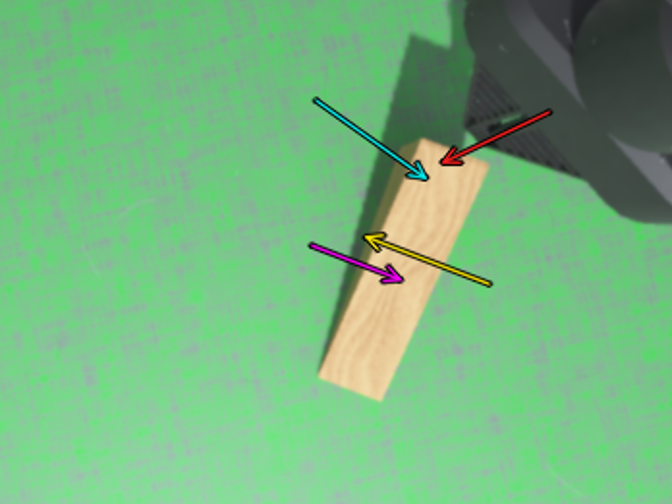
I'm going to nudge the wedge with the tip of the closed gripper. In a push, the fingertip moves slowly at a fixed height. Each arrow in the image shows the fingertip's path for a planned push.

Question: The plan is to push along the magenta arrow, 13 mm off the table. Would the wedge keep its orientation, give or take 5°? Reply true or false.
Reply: false
